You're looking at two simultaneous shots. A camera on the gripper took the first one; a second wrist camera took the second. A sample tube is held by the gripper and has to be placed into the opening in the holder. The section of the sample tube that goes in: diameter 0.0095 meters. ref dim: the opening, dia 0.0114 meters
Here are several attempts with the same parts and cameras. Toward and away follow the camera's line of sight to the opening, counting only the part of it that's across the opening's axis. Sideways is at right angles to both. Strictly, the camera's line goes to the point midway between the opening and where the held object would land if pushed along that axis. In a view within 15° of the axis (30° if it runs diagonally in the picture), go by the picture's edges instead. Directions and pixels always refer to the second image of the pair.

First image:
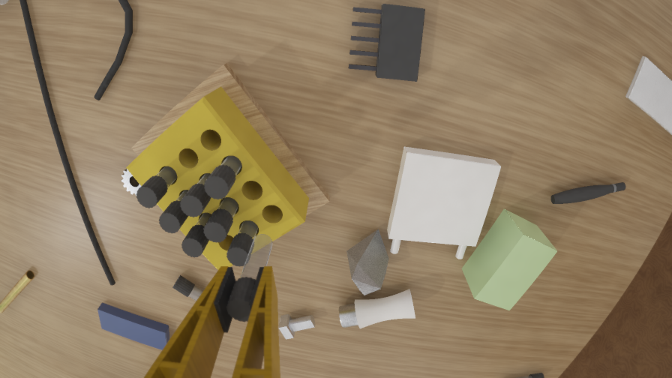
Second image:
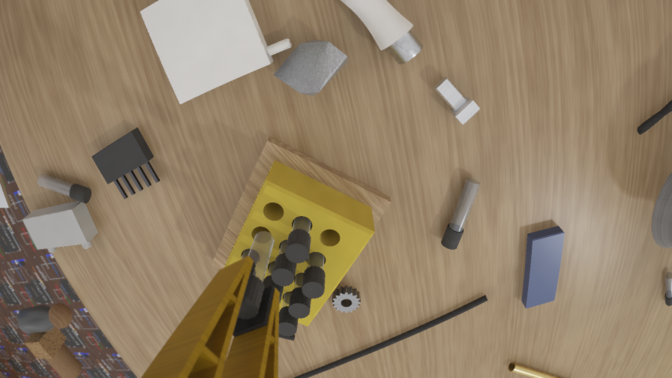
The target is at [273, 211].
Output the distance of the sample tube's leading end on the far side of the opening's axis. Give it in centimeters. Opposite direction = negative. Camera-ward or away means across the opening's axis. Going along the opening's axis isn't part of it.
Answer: 0.0
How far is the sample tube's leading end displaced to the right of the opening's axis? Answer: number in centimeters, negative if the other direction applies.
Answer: 0.0
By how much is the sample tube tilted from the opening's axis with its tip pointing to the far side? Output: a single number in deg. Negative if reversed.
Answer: 0
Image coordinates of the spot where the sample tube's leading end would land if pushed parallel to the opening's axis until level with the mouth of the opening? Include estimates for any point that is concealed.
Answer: [273, 211]

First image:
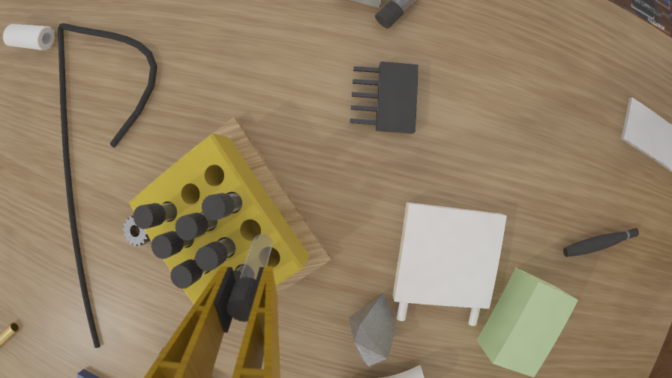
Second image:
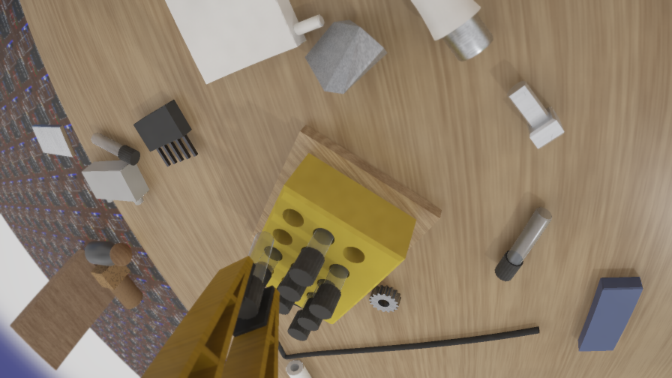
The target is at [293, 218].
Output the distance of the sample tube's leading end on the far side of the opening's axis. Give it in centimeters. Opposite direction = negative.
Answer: +0.9
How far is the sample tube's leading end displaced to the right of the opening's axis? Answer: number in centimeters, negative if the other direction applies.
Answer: -0.6
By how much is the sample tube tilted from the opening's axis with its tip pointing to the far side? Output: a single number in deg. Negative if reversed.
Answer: +21
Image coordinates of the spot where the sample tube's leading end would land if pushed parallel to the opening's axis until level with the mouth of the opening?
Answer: [276, 221]

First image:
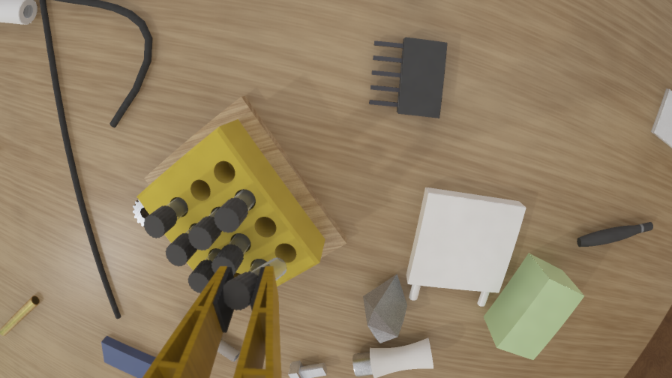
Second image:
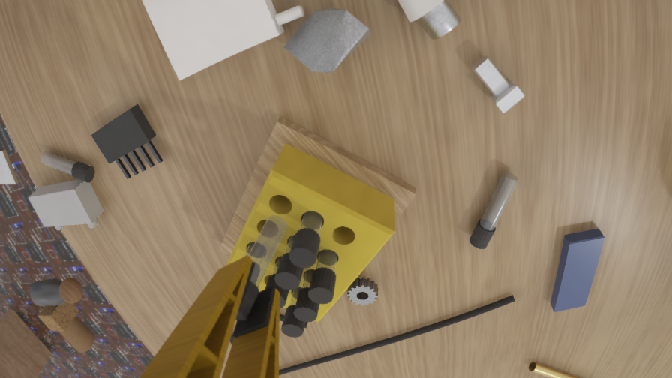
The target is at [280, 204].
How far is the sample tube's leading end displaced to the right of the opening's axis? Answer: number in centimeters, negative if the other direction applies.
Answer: +0.2
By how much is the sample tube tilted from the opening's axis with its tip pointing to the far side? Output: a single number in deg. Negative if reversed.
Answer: -16
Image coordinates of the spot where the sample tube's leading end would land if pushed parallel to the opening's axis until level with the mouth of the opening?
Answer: [284, 206]

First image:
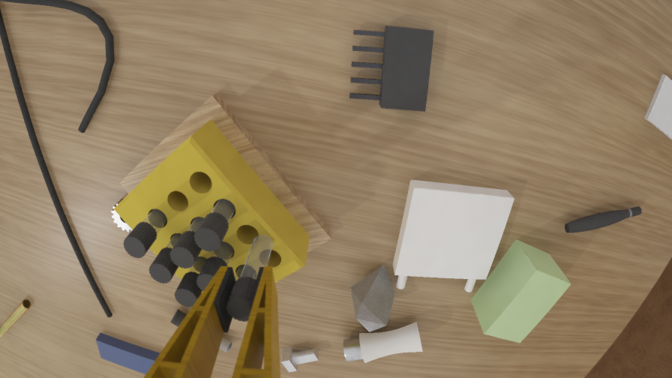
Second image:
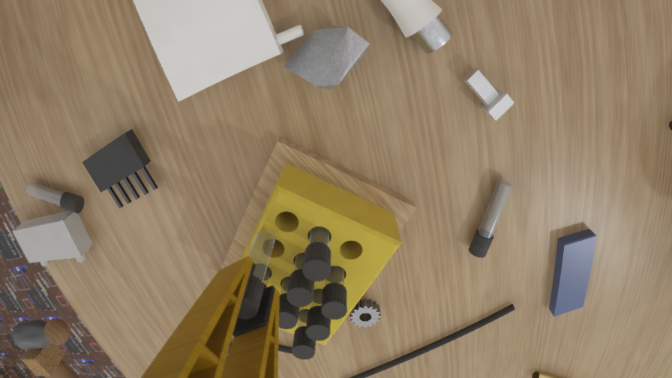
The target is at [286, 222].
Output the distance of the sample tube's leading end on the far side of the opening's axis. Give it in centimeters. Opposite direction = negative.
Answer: +1.0
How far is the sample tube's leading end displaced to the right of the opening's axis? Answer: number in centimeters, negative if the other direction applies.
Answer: -0.8
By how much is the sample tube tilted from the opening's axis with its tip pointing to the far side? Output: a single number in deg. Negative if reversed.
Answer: -1
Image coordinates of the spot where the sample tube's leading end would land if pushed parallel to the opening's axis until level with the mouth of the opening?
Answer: [266, 234]
